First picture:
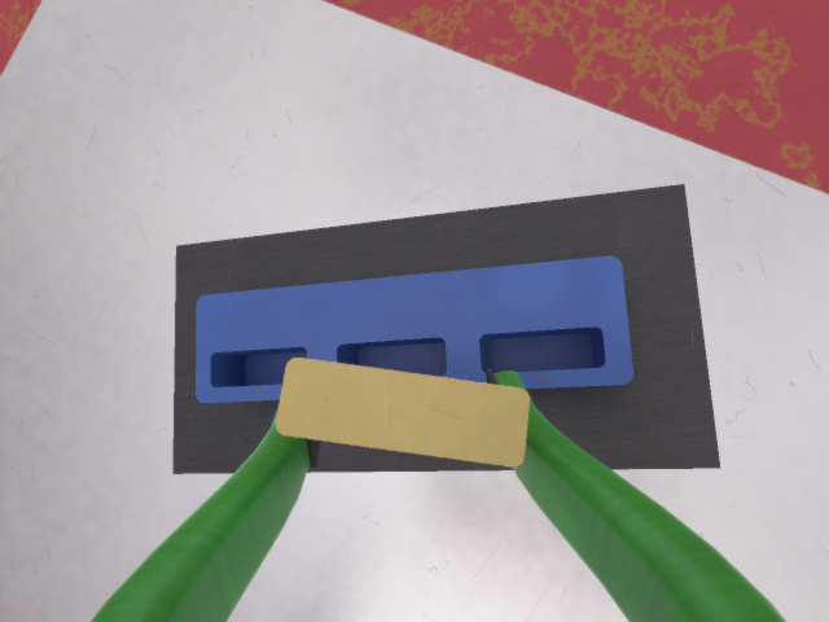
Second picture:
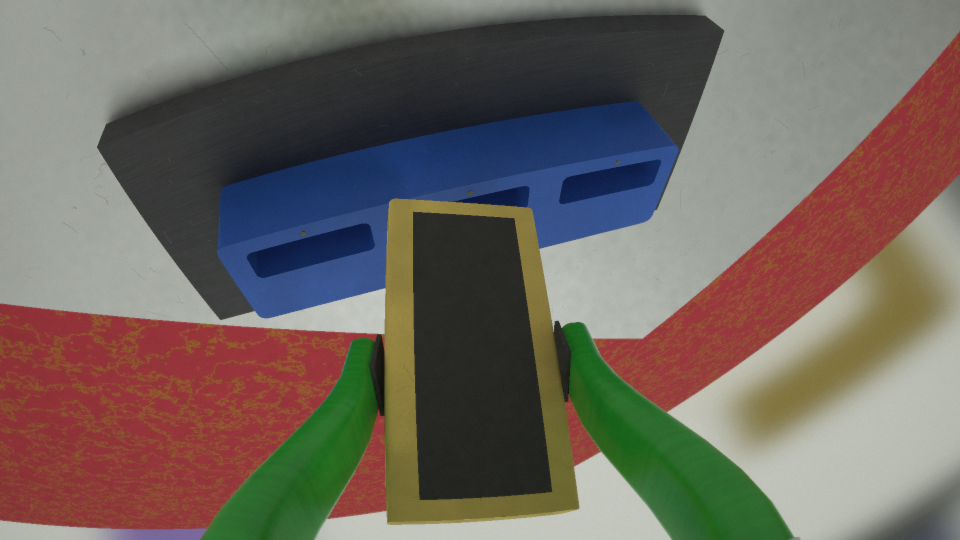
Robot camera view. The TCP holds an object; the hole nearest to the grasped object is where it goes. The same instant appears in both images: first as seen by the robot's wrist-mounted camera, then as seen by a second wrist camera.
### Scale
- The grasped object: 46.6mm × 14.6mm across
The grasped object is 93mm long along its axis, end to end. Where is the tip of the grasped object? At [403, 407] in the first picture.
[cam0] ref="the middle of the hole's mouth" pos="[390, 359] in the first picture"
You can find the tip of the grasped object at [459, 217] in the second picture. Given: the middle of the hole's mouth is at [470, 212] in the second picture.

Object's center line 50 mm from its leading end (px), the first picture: [403, 408]
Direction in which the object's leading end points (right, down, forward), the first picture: [-0.02, 0.17, 0.99]
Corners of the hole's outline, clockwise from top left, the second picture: [406, 212], [530, 184], [526, 212], [411, 240]
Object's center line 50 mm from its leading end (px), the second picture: [470, 360]
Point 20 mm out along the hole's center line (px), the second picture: [486, 251]
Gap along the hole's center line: 17.5 mm
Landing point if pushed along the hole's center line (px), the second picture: [445, 181]
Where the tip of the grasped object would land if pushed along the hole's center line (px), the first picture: [413, 404]
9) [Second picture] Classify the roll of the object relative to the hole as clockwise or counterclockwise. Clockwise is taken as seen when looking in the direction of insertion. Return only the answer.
Clockwise
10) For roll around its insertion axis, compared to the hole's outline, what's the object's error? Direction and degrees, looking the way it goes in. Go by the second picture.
Clockwise 10°
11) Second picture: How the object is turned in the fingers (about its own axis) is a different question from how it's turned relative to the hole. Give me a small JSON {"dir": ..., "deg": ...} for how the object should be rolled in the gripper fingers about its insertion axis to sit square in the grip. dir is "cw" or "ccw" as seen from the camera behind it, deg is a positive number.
{"dir": "ccw", "deg": 12}
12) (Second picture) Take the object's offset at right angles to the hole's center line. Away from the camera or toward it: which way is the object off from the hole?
toward
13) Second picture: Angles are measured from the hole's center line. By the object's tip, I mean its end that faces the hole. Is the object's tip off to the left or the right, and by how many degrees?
The right, 14°
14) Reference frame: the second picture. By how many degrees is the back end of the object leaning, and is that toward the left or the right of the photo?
14°, toward the left.
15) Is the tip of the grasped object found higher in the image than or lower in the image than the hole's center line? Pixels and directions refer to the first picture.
Lower
